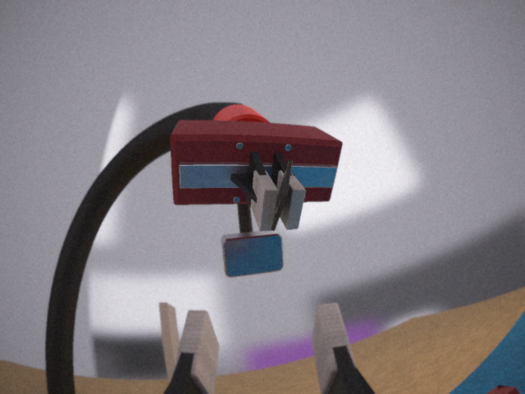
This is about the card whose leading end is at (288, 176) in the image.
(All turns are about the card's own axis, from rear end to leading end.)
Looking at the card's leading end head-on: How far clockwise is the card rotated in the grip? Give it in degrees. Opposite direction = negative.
20
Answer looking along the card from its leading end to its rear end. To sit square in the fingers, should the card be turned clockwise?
no
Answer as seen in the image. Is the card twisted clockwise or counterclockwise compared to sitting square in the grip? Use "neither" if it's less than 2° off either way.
clockwise
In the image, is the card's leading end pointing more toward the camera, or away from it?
toward
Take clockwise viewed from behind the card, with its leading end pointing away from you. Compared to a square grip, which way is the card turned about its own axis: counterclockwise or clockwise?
counterclockwise
